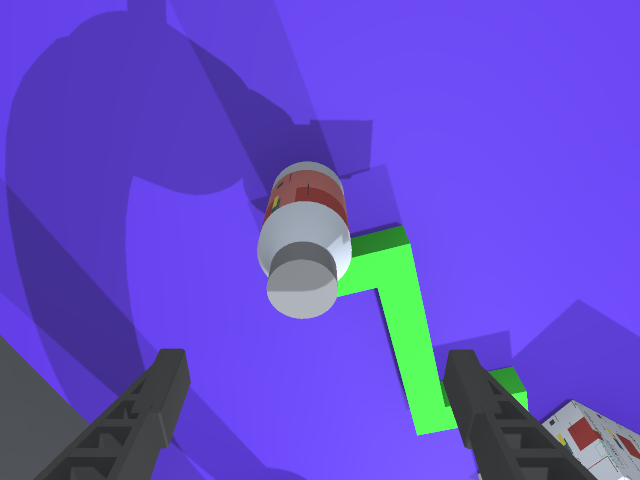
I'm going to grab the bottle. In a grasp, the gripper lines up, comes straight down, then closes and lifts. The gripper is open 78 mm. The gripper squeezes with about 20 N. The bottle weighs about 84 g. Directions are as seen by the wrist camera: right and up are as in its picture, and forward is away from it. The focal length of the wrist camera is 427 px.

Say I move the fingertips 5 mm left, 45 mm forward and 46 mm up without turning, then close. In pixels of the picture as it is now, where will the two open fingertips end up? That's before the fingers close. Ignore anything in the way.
(209, 221) and (400, 222)

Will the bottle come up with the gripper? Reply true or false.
false

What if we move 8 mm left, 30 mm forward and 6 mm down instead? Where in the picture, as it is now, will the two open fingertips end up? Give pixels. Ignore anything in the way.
(191, 358) and (399, 359)

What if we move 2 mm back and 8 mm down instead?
(186, 395) and (447, 395)

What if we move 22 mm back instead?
(161, 391) and (471, 392)

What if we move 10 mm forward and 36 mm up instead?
(197, 247) and (436, 248)

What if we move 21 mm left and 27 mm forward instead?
(154, 343) and (366, 344)

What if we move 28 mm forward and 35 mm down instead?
(212, 438) and (422, 438)
